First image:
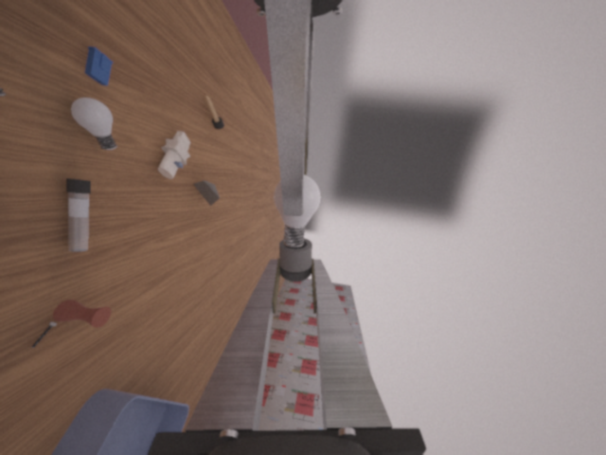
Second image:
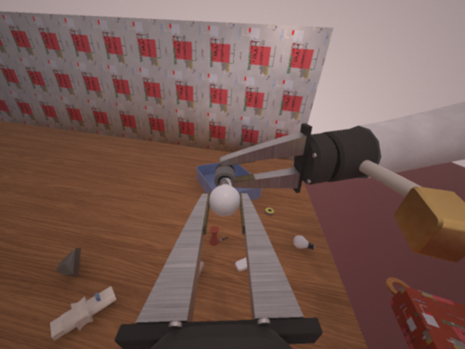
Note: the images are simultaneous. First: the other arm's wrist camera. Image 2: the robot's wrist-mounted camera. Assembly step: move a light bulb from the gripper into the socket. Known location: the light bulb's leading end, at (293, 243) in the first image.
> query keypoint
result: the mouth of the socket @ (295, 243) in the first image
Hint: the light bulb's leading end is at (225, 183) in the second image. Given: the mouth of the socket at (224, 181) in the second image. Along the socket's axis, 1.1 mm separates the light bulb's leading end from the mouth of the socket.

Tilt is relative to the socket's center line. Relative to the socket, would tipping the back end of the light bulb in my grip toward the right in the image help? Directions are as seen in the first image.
No
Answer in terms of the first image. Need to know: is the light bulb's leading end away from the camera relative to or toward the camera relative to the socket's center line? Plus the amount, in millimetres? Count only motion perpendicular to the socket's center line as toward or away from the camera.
1.2 mm toward
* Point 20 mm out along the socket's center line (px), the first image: (295, 215)
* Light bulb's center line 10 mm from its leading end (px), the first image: (294, 229)
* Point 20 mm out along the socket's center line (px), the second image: (224, 193)
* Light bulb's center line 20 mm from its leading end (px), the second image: (225, 193)
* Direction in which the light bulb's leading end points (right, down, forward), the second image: [-0.01, -0.47, 0.88]
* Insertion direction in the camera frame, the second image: [-0.03, -0.54, 0.84]
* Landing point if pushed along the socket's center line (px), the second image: (225, 182)
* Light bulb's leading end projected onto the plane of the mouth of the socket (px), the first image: (293, 244)
